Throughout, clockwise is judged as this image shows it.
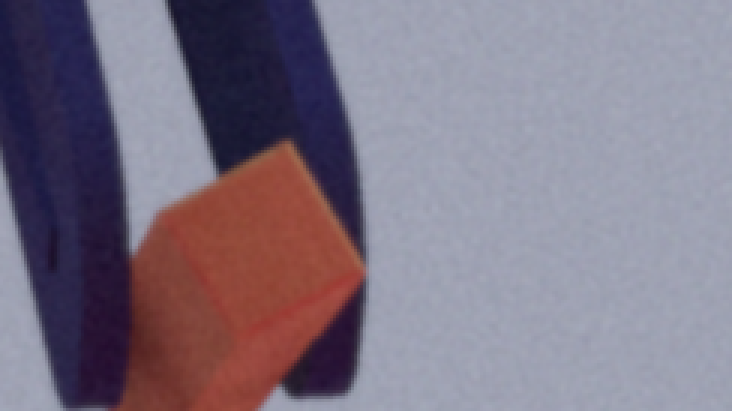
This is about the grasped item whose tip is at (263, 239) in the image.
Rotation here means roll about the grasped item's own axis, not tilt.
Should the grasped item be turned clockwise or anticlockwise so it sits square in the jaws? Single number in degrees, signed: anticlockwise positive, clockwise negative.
-25
